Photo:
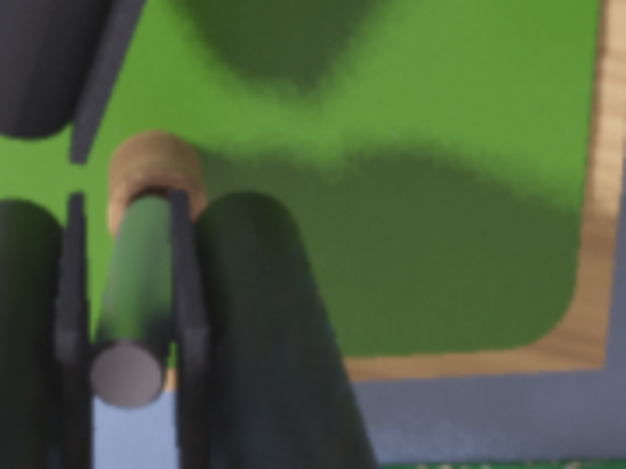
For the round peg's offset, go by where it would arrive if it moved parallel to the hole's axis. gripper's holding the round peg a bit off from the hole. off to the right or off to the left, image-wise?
to the left
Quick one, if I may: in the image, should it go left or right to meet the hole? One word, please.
right
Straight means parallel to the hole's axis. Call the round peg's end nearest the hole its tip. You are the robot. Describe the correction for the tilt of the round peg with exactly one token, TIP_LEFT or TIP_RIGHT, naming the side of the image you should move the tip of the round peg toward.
TIP_LEFT
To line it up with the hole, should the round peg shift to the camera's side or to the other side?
the other side
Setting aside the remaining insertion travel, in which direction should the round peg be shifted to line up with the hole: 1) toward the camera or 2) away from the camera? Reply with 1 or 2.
2
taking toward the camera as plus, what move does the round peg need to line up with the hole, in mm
-0.8 mm
